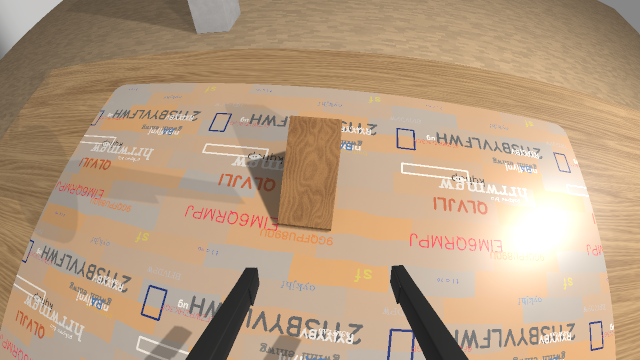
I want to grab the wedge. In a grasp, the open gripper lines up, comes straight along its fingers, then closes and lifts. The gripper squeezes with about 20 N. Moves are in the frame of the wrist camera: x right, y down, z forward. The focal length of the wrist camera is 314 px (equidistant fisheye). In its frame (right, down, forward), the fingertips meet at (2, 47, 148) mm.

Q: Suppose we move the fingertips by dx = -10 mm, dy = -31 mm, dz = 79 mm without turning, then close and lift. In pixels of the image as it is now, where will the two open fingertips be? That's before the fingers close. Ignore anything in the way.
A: (265, 201) and (354, 200)

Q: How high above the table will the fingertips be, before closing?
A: 9 mm

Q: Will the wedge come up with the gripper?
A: Yes.

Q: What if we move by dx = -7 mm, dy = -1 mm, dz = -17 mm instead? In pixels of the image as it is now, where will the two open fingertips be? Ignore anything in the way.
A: (235, 283) and (382, 282)

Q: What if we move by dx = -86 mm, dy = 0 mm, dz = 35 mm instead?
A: (144, 251) and (234, 256)
